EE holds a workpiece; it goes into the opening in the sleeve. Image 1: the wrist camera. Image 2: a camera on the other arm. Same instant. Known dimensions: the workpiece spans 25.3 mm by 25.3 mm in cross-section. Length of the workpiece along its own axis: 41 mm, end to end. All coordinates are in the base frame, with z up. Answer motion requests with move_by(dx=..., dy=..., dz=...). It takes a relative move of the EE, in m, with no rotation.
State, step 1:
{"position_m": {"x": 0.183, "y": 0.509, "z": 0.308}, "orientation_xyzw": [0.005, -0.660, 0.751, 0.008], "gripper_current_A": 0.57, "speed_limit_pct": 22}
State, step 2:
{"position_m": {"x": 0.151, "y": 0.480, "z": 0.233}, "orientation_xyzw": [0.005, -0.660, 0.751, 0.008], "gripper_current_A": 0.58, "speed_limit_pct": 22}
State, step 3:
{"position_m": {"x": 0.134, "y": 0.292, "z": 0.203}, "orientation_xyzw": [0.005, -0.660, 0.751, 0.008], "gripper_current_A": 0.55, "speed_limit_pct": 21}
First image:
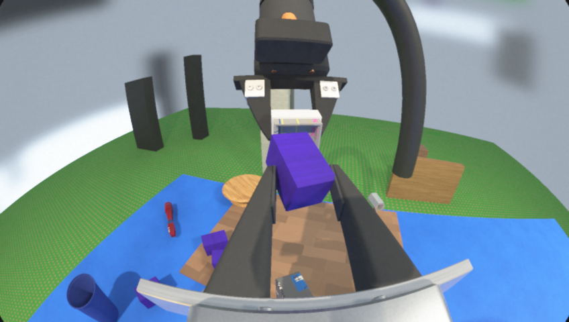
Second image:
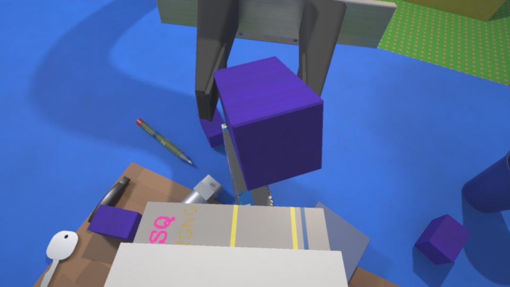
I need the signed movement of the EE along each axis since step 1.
{"x": -0.049, "y": -0.217, "z": -0.105}

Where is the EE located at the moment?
{"x": 0.134, "y": 0.292, "z": 0.203}
